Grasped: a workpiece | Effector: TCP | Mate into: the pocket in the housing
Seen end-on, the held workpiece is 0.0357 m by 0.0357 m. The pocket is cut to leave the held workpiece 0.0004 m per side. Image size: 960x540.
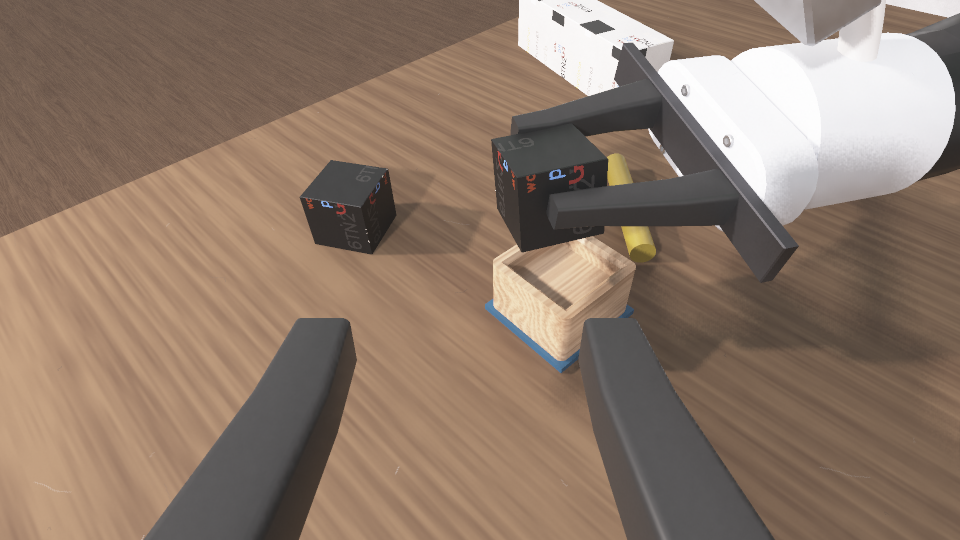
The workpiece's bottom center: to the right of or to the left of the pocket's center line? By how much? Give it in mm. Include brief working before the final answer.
Bottom at (548, 221), pocket at (563, 263)
Gap along the axis ≈ 22.9 mm
Pushed straight in, it lands at (545, 259)
Its miss has a component of 19.1 px to the left
Scale that way ≈ 2.19 px/mm
Offset = 19.1 / 2.19 = 8.7 mm
So: left, 8.7 mm
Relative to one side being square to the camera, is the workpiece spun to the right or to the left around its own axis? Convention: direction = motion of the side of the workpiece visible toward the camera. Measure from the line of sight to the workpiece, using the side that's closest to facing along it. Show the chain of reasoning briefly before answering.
Across its bottom, its midline runs from (508, 230) to (586, 212)
Square to the camera, that would run from (506, 222) to (590, 219)
So it's rolled about 19° to the right
So: right
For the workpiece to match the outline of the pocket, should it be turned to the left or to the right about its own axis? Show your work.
Across its bottom, its midline runs from (508, 230) to (586, 212)
Matched to the pocket, that would run from (518, 238) to (575, 204)
So it's rolled about 26° to the left
So: right
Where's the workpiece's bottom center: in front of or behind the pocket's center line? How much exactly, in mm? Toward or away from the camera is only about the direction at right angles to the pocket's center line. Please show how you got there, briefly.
Bottom at (548, 221), pocket at (563, 263)
Gap along the axis ≈ 22.9 mm
Pushed straight in, it lands at (545, 259)
Its miss has a component of 3.0 px away from the viewer
Scale that way ≈ 1.52 px/mm
Offset = 3.0 / 1.52 = 2.0 mm
So: behind, 2.0 mm
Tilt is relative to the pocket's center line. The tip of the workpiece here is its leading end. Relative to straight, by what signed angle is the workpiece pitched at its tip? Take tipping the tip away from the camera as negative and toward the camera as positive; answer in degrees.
+6°
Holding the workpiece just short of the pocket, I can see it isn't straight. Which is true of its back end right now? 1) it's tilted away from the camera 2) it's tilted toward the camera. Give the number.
1
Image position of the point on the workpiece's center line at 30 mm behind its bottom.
(546, 157)
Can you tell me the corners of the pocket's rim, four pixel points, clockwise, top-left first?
(507, 262), (561, 226), (620, 265), (566, 306)
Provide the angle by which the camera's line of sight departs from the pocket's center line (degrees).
46°
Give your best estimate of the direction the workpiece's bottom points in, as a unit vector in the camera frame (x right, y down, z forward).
[0.09, 0.78, 0.62]
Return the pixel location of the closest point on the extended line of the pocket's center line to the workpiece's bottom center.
(568, 225)
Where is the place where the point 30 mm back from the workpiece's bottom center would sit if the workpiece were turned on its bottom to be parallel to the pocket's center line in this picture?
(552, 162)
